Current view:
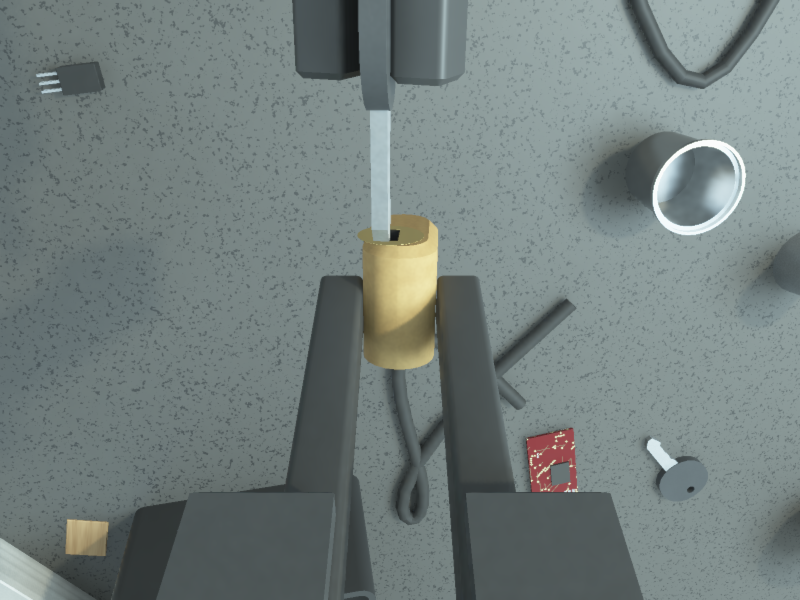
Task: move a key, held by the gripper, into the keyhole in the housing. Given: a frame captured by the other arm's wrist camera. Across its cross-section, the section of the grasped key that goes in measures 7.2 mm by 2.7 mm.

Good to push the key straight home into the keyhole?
No. Tilt the key's rear end 5 deg away from the viewer, pivoting on its leading end. Shift the key 1.6 mm to the right and 17.5 mm away from the viewer. Then slide it straight in.
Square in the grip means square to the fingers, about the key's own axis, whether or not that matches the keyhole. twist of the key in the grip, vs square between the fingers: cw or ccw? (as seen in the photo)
ccw
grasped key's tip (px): (381, 238)
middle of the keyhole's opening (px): (390, 235)
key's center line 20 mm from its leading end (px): (380, 121)
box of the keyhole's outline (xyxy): [380, 229, 400, 241]
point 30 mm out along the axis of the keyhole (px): (391, 76)
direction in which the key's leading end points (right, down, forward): [0.00, 0.89, 0.45]
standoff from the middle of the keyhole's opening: 4.6 mm
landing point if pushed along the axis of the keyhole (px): (381, 264)
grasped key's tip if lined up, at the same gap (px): (390, 212)
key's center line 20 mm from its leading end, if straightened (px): (382, 119)
